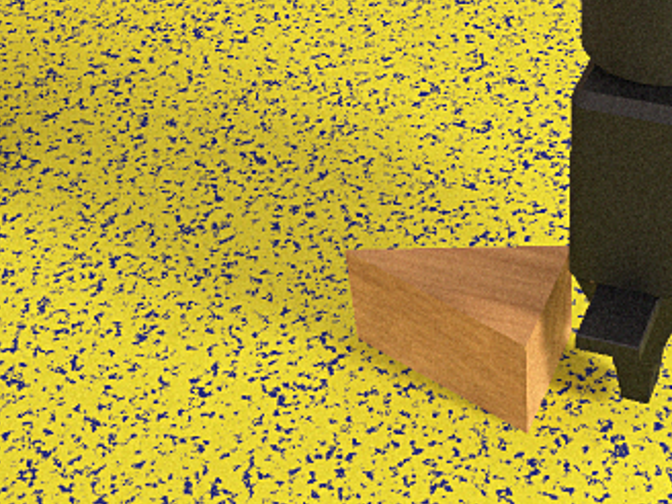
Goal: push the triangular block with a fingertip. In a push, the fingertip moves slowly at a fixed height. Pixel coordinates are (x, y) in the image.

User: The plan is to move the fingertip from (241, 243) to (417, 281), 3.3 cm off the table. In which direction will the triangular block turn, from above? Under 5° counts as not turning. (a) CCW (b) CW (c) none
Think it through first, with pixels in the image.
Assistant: In the image, it goes mostly right.
The center of mass is at (482, 324). Projected to the push's height, it's at (480, 295).
The push's line passes through the center of mass.
Pushing right, through the center of mass, slides it with almost no turn.
Answer: c
